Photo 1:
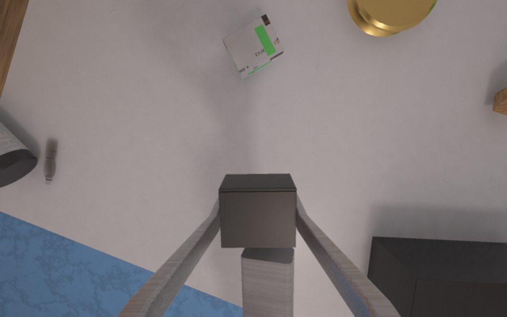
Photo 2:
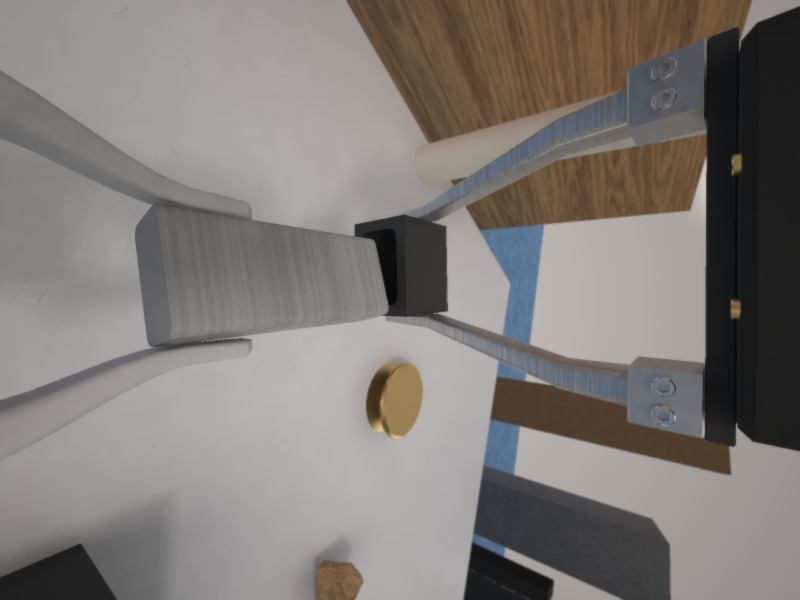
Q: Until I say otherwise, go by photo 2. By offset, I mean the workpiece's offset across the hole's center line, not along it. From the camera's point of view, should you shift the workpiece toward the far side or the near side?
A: The far side

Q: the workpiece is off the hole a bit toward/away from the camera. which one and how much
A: toward, 2.8 mm

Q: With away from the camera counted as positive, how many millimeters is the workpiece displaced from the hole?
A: -2.8 mm

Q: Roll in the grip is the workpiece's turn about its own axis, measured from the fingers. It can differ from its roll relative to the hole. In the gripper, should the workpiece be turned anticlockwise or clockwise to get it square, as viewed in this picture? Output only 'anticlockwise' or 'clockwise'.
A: clockwise

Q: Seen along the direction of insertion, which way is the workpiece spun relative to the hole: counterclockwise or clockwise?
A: It's spun counterclockwise.

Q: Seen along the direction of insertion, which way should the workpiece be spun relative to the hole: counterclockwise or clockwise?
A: It should be spun clockwise.

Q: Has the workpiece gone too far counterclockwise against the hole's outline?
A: Yes

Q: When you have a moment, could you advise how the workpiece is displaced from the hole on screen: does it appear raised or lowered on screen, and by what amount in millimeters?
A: Lowered, 6.1 mm

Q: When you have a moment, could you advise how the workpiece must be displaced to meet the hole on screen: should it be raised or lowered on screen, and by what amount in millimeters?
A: Raised, 6.1 mm

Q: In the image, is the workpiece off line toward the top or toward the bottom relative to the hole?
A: Toward the bottom
